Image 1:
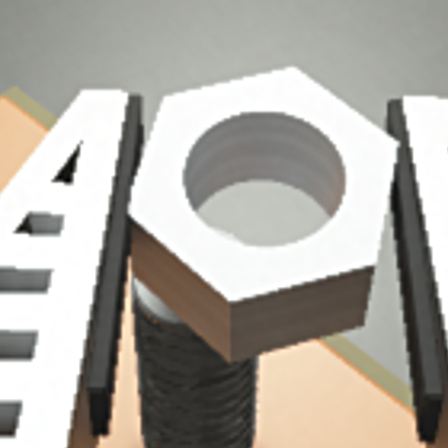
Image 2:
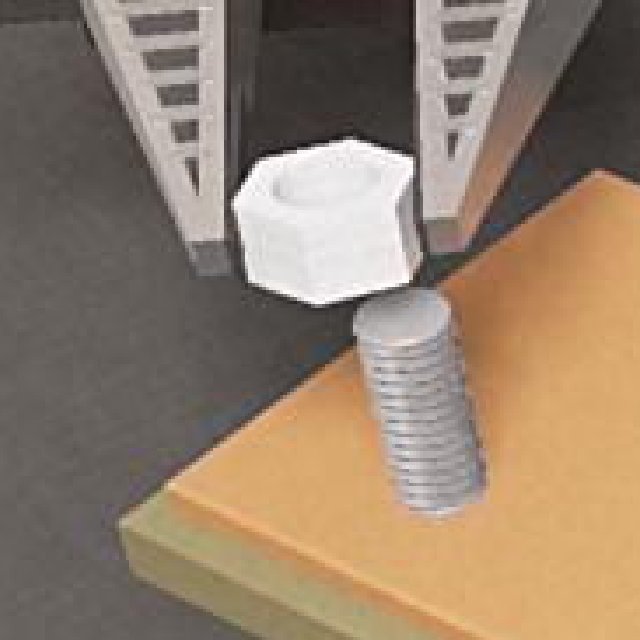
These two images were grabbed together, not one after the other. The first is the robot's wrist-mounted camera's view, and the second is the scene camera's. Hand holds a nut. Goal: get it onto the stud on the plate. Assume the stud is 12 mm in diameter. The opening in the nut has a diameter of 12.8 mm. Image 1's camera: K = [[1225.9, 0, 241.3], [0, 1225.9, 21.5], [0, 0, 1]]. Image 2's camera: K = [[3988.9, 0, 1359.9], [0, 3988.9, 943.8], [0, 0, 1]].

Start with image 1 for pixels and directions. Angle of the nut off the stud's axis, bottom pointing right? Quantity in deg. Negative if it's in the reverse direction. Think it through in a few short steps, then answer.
Bottom at (261,244)
10 mm back along its center line: (264,177)
If it were straight, that would be at (264,163)
The difference has a component of 0.2 px left
At about 12.8 px/mm, that's 0.2 / 12.8 = 0.0 mm
Its top leans asin(0.0 / 10) = 0° that way
Final answer: 0

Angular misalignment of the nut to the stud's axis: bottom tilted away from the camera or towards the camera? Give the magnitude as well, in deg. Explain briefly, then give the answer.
If it were straight, the nut would be seen about 39° from end-on
It's seen about 31° from end-on
Its top leans 39 - 31 = 8° towards the camera, so its bottom points away from the camera
Final answer: Away, 8°

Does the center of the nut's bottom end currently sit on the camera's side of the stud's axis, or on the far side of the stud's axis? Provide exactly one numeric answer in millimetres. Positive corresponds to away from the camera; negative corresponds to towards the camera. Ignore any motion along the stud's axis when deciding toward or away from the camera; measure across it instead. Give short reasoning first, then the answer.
Image 1: bottom at (261,244), stud at (195,274)
Image 2: bottom at (342,261), stud at (401,314)
Let g be the gap along the axis, d the offset away from image 1's camera, and s the offset to the right in image 1
s ≈ 5.7 mm
In image 1 it looks 2.3 mm out along the axis: 0.61 g + 0.79 d - 0.03 s = 2.3
In image 2 it looks 7.4 mm out along the axis: 0.82 g - 0.57 d + 0.07 s = 7.4
Solving: g = 7.0 mm, d = -2.3 mm
Final answer: -2.3
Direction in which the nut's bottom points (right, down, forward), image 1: [-0.01, 0.66, 0.75]
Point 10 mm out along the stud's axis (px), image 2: (386,245)
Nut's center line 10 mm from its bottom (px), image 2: (326,185)
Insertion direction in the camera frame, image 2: [0.02, 0.70, 0.71]
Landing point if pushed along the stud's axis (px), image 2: (354,308)
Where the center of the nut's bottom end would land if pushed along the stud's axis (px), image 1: (259,294)
